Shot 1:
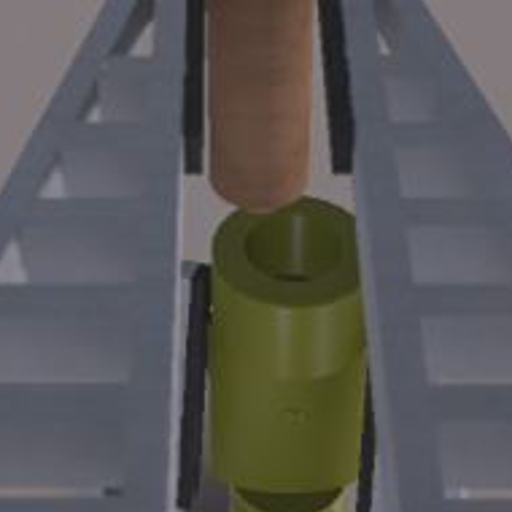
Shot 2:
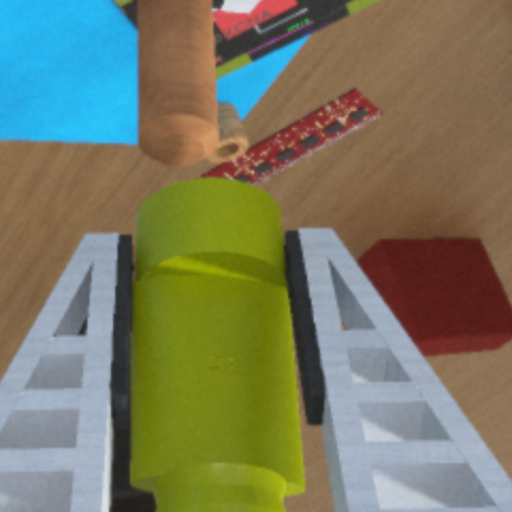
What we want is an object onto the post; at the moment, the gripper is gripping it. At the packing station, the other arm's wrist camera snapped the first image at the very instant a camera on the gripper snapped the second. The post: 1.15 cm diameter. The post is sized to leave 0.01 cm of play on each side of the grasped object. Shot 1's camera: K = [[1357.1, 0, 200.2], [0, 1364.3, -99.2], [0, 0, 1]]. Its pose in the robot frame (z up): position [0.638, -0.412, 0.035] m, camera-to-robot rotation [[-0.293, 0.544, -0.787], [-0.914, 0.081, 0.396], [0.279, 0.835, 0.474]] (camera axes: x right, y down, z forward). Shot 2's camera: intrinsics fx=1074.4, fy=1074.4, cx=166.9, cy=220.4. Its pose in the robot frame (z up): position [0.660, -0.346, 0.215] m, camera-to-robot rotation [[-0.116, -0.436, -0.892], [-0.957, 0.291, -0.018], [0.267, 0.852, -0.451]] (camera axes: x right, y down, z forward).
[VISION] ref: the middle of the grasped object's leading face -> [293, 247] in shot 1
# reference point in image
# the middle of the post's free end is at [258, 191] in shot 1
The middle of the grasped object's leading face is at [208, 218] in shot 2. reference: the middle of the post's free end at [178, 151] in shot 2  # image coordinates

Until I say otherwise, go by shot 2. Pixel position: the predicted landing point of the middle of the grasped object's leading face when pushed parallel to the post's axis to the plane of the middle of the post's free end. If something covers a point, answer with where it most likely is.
[206, 160]
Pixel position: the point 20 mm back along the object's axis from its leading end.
[213, 350]
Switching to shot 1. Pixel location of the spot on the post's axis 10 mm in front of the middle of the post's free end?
[258, 257]
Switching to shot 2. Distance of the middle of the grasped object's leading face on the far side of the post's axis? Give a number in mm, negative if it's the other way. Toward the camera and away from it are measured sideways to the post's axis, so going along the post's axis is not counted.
2.4
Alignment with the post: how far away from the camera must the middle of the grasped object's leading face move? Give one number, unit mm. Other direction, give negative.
-2.4
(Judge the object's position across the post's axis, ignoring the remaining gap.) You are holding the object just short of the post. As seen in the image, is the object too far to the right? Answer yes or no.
Yes
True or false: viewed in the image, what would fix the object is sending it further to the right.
False
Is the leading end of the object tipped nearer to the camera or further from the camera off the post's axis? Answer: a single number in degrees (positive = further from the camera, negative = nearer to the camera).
0.0
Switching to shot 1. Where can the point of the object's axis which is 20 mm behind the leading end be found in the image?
[290, 369]
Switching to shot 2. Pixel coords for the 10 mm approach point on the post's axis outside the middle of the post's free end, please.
[179, 210]
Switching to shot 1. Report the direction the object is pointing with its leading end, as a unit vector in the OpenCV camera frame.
[-0.01, -0.89, -0.46]
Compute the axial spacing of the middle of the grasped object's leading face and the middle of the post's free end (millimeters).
9.8
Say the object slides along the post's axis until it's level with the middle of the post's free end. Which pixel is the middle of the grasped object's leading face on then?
[294, 182]
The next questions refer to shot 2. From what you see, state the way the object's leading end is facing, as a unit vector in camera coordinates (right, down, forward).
[-0.01, -0.84, 0.54]
